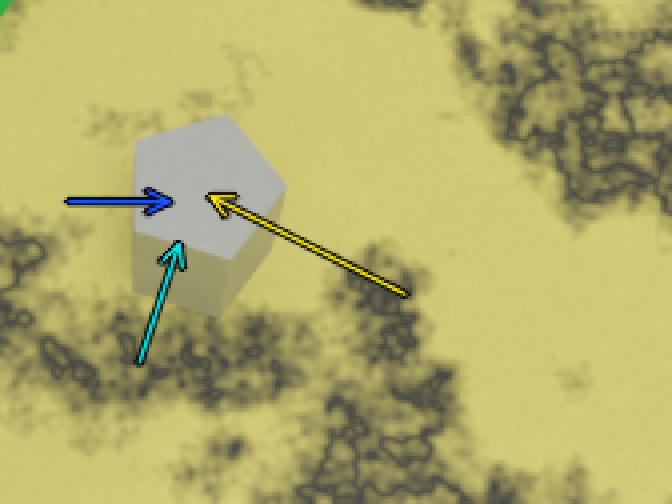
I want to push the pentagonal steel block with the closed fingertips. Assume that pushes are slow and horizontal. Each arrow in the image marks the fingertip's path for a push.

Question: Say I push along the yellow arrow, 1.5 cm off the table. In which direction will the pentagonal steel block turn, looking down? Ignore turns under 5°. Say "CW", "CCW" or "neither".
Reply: CCW
